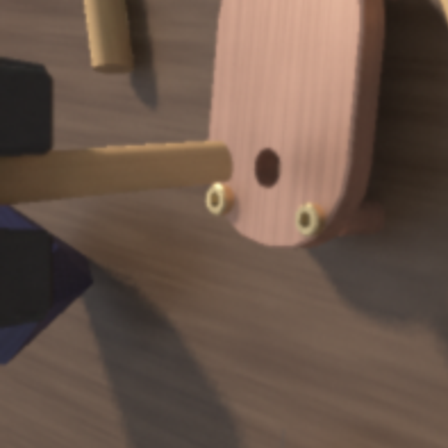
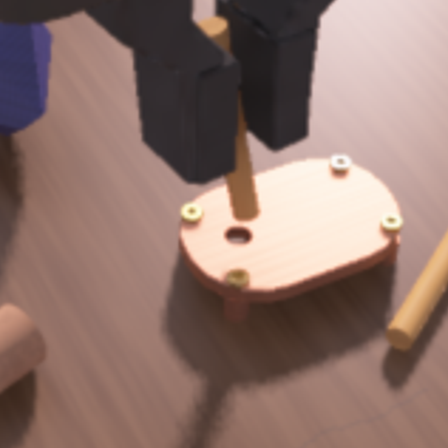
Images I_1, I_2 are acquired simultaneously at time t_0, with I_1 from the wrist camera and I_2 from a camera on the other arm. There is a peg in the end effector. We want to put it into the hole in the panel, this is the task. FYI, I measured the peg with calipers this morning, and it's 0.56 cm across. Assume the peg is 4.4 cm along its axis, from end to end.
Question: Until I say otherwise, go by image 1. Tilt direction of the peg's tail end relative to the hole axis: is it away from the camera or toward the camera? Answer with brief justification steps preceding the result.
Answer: If it were straight, the peg would be seen about 60° from end-on
It's seen about 67° from end-on
Its tail end leans 67 - 60 = 7° away from the camera, so its tip points toward the camera
Answer: Away
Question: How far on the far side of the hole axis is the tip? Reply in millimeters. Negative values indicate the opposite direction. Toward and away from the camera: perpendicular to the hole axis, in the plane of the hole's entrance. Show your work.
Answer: Image 1: tip at (222, 161), hole at (267, 168)
Image 2: tip at (246, 213), hole at (238, 235)
Let g be the gap along the axis, d the offset away from image 1's camera, and s the offset downward in image 1
s ≈ -0.7 mm
In image 1 it looks 5.0 mm out along the axis: 0.84 g + 0.54 d = 5.0
In image 2 it looks 1.2 mm across the axis (right is positive): -0.59 d - 0.81 s = 1.2
Solving: g = 6.6 mm, d = -1.1 mm
Answer: -1.1
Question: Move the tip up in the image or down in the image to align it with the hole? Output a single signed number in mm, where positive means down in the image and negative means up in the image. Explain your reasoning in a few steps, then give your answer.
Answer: Tip at (222, 161), hole at (267, 168)
Gap along the axis ≈ 6.7 mm
Pushed straight in, it lands at (272, 163)
Its miss has a component of 4.8 px up in the image
Scale that way ≈ 6.95 px/mm
Offset = 4.8 / 6.95 = 0.7 mm
Answer: 0.7
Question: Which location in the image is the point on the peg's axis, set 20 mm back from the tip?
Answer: (13, 178)
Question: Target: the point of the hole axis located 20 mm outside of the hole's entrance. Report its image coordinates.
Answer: (93, 162)
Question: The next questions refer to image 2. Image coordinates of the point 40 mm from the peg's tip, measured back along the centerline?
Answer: (214, 45)
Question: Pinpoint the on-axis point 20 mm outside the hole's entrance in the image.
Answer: (243, 159)
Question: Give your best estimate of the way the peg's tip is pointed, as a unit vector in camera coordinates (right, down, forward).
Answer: [0.21, 0.76, 0.62]
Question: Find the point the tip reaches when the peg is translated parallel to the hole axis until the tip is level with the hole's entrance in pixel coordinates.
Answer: (244, 237)
